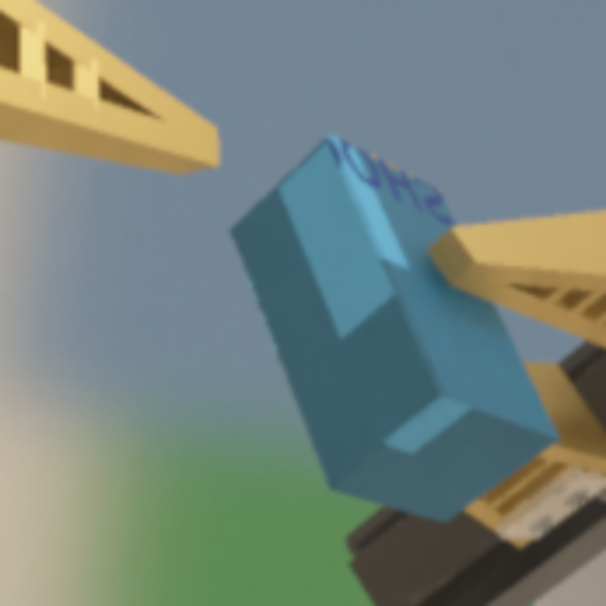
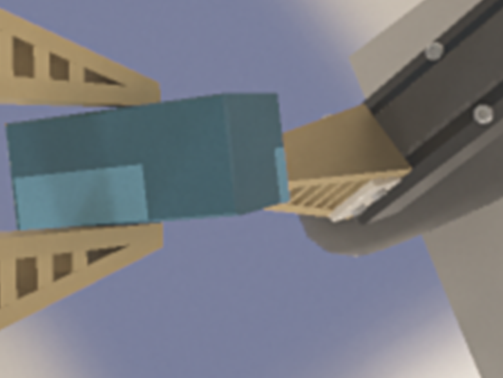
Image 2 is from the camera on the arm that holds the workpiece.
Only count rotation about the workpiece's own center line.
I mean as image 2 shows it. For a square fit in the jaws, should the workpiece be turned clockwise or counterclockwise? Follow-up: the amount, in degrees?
5 deg clockwise

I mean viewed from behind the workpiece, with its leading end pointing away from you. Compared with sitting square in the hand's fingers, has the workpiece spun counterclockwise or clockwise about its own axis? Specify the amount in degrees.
5 deg counterclockwise
